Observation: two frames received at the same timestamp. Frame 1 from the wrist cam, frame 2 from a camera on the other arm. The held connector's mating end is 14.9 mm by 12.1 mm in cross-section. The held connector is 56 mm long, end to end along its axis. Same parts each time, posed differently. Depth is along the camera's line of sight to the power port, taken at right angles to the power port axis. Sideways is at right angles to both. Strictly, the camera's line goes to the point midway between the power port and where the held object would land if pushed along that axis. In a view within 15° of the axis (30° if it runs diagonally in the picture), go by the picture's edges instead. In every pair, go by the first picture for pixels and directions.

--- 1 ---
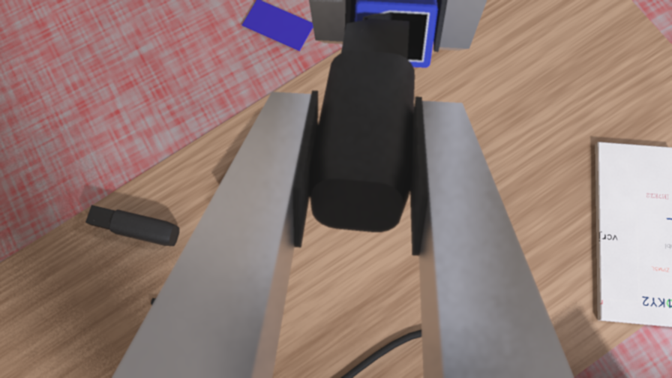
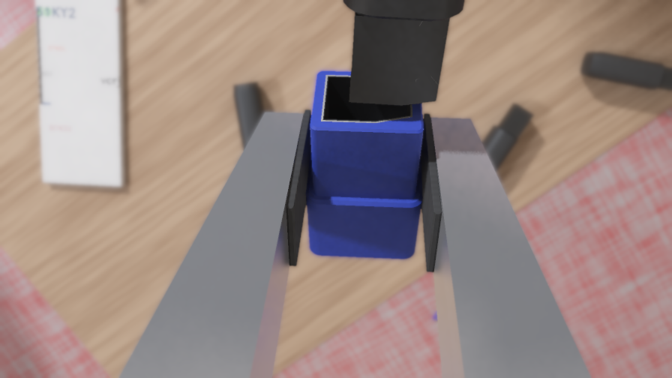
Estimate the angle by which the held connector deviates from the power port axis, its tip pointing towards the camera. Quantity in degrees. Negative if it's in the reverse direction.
+5
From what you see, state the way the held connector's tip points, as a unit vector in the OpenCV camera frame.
[0.11, -0.69, 0.71]

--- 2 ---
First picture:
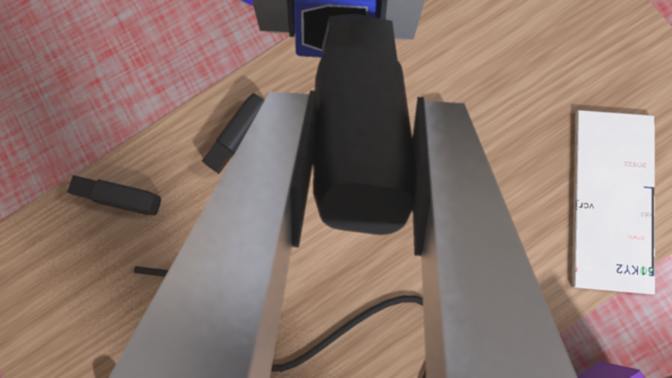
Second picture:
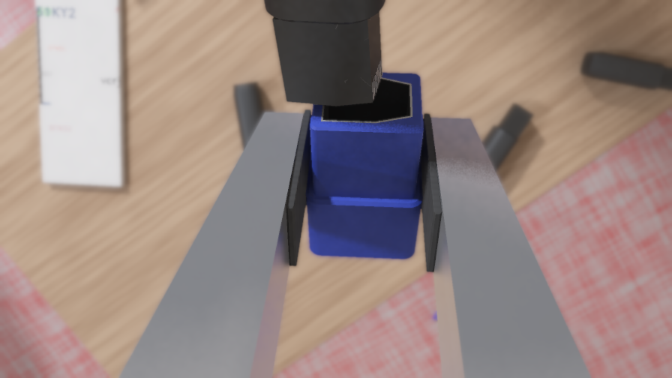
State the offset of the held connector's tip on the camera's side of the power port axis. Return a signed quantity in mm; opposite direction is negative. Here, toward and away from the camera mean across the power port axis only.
+0.6
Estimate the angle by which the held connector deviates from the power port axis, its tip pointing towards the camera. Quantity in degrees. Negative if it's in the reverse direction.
+3
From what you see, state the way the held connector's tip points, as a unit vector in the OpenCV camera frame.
[-0.01, -0.72, 0.69]

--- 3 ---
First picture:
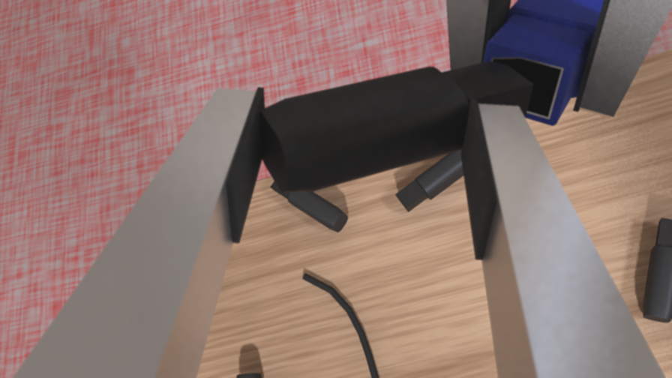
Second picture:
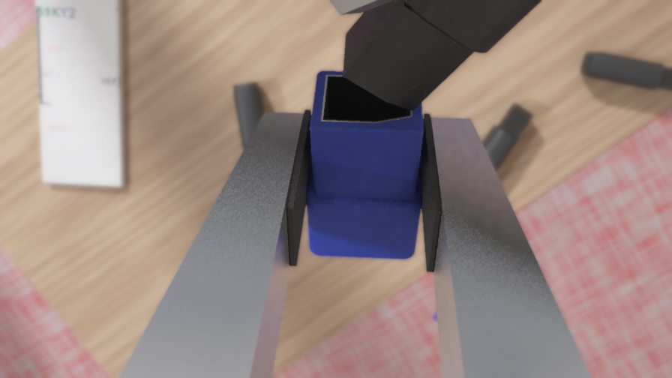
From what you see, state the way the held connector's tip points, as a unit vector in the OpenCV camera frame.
[0.91, -0.25, 0.34]

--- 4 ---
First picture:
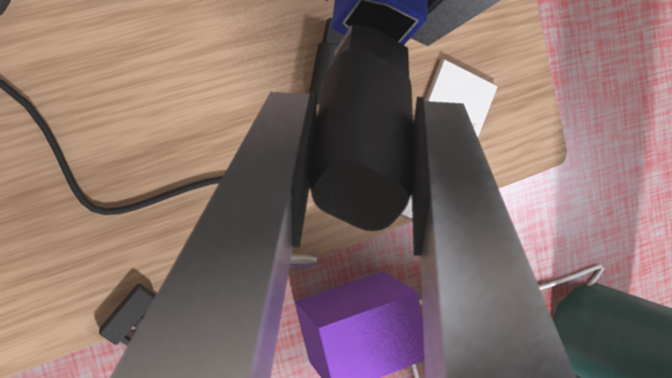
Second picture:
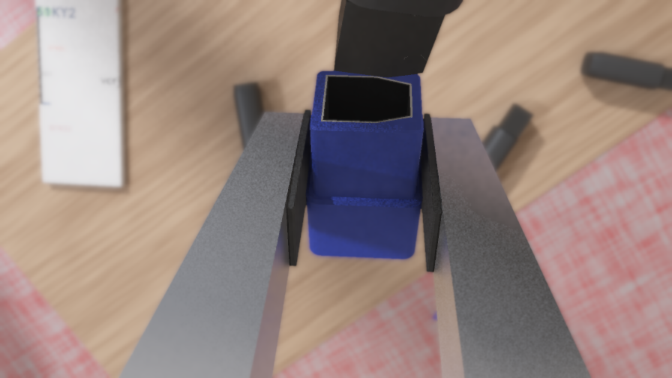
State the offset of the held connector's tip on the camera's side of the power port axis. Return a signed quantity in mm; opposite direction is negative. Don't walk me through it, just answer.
+0.3
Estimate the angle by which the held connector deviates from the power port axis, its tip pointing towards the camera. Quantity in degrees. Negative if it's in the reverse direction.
-17
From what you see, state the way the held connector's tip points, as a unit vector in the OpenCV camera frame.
[0.07, -0.62, 0.78]
